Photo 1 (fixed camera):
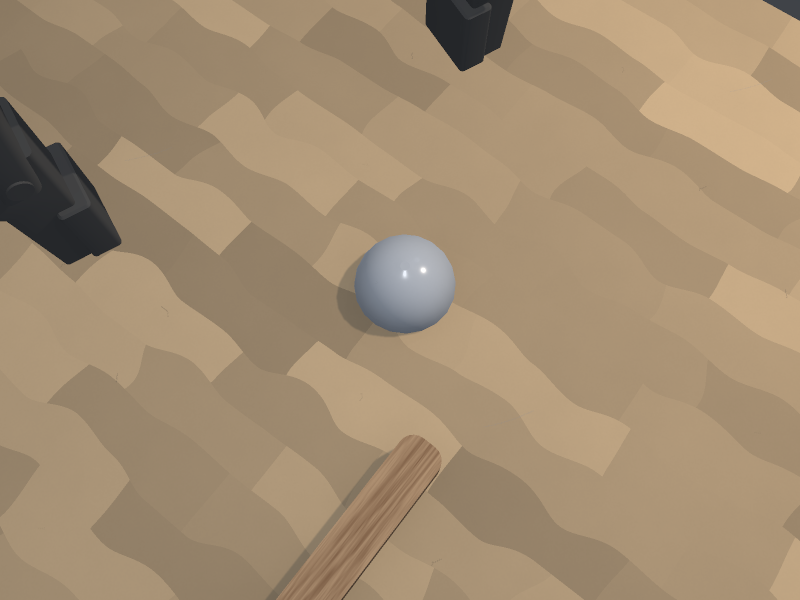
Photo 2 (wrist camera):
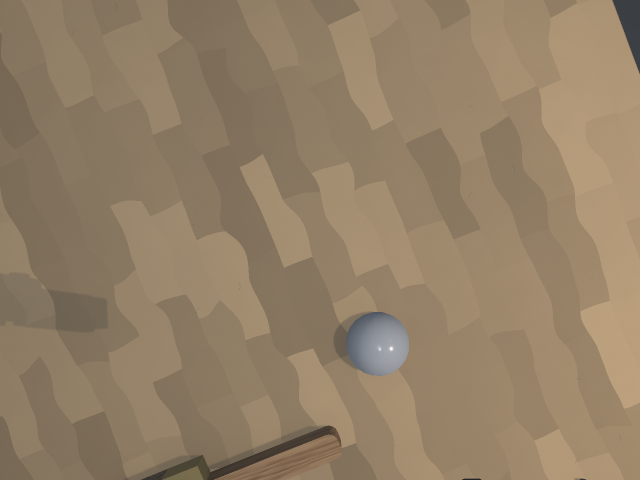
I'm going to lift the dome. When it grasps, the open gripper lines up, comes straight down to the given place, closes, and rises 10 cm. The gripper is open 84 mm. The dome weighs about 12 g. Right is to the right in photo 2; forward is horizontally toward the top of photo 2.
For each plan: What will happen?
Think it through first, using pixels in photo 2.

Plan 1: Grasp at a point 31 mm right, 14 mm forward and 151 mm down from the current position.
Open fingertips: (307, 332) and (434, 330)
Their height above the table: 3 mm
Way in: clear.
The fingers overlap it by 18 mm from their tips.
Width at the pads: 40 mm
Once gripped, the pads press on it about 15° from head-on.
Weight: about 12 g
Center of mass: (378, 346), 9 mm horizontally from the middle of where it's gripped
The pads can hold that.
Answer: It's held firmly, and lifts cleanly.
